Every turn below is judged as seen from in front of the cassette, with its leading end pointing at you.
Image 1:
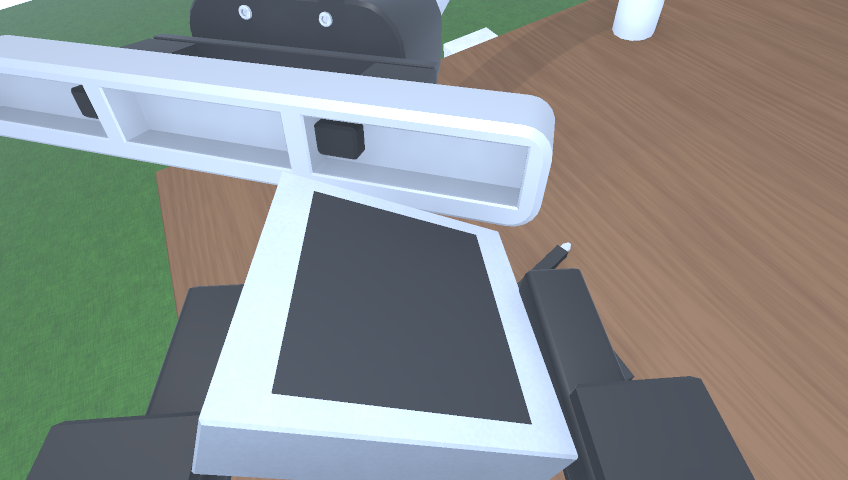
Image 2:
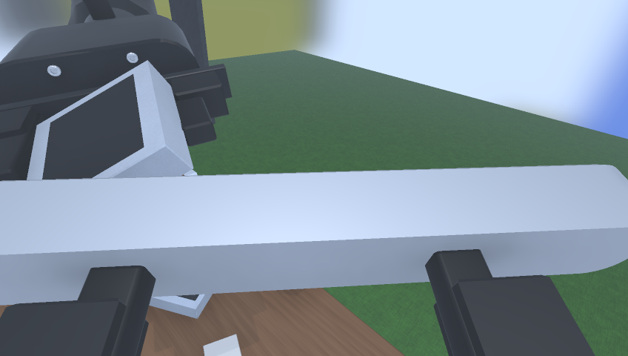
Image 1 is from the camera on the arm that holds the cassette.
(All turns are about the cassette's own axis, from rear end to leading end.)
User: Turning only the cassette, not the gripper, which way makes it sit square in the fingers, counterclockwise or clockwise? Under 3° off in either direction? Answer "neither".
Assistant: clockwise
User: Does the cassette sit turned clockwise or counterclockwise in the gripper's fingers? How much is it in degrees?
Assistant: counterclockwise, 21°
